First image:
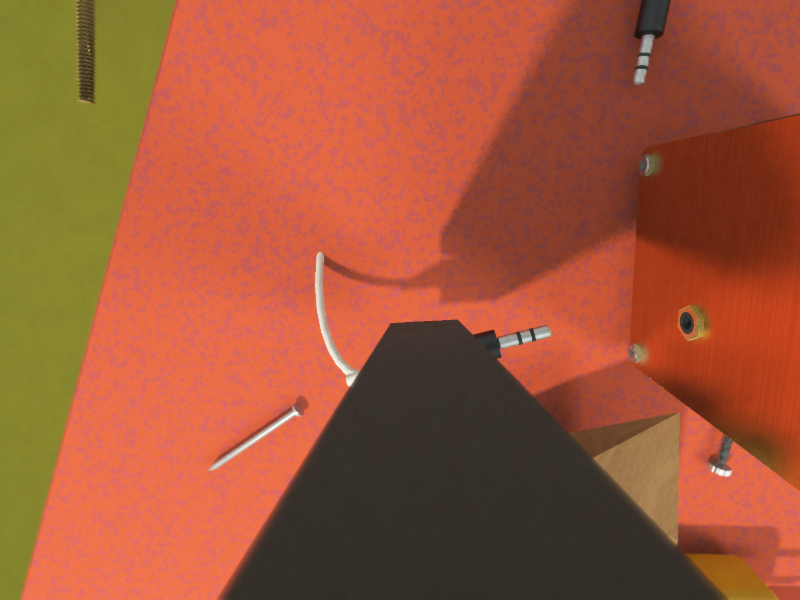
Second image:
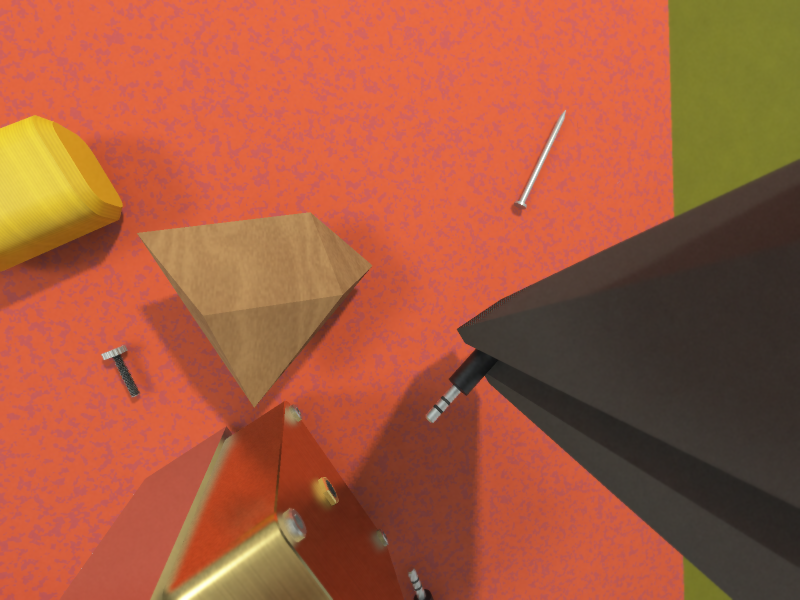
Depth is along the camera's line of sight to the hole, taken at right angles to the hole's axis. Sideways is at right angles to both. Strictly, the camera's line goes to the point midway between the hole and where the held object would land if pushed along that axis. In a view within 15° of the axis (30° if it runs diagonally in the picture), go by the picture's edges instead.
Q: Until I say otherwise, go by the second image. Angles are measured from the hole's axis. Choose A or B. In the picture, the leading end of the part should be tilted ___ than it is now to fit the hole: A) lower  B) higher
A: B

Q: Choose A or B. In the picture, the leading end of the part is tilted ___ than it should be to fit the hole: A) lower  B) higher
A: A

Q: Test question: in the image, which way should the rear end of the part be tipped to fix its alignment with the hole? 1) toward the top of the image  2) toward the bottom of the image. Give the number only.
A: 2
